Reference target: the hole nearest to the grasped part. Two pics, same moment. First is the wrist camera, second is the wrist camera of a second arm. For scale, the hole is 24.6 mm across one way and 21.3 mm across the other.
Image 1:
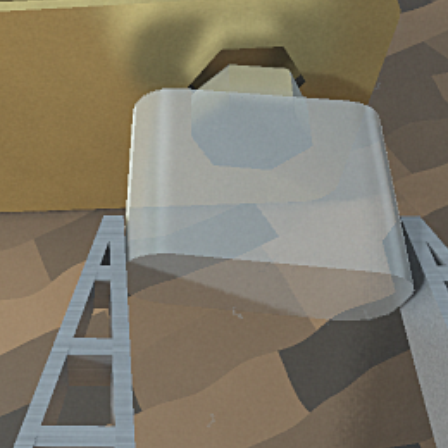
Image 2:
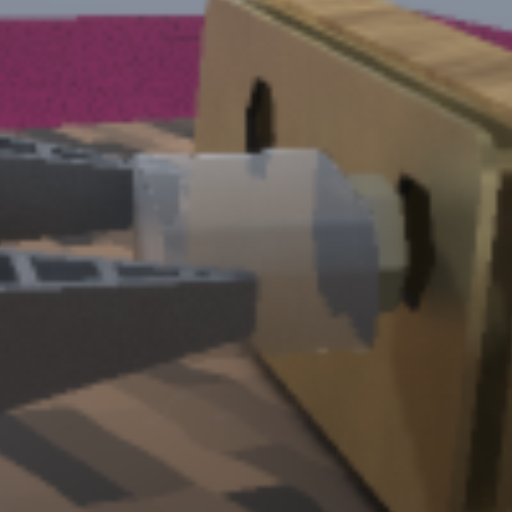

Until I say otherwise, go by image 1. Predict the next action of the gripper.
Swing the grasped part's back end 7° right and 3° toward the camera, pivoting on its tip. Twist it 4° counterclockwise, as seen from its back end. Then push it straight in.
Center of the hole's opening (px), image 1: [246, 84]
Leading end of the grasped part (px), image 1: [248, 96]
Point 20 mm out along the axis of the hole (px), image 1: [263, 161]
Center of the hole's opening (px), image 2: [408, 241]
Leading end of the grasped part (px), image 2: [391, 242]
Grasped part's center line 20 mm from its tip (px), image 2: [274, 248]
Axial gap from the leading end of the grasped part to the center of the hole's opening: 3.2 mm
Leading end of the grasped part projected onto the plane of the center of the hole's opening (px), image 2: [408, 242]
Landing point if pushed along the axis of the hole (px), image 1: [246, 84]
